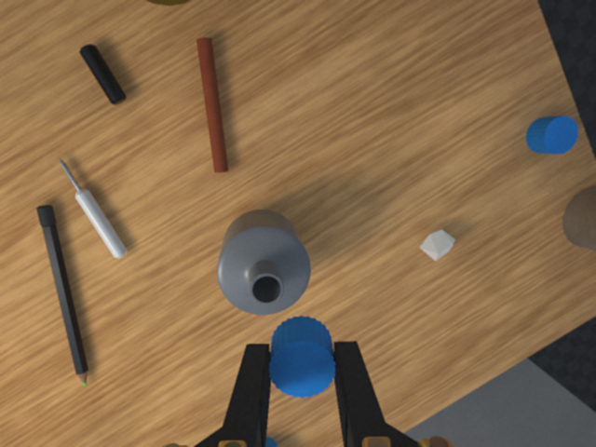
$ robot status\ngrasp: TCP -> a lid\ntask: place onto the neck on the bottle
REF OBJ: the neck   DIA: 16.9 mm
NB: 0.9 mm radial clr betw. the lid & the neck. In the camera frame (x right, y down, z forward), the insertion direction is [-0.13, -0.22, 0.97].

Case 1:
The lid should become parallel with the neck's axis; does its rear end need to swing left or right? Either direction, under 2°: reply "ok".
right
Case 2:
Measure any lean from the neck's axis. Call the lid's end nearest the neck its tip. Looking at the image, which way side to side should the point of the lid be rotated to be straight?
Left
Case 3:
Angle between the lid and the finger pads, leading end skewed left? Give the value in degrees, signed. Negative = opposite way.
0
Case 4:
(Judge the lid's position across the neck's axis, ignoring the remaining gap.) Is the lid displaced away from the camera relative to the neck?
Yes
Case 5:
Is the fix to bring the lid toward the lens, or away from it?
Toward the lens, 9.8 mm.
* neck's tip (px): (266, 289)
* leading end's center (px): (301, 342)
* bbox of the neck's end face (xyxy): [249, 273, 284, 305]
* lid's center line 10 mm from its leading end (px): (301, 358)
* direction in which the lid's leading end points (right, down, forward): [-0.01, -0.29, 0.96]
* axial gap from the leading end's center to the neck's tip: 37.0 mm
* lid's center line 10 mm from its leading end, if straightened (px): (305, 356)
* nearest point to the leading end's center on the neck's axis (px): (271, 326)
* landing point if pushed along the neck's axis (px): (291, 303)
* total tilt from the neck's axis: 8°
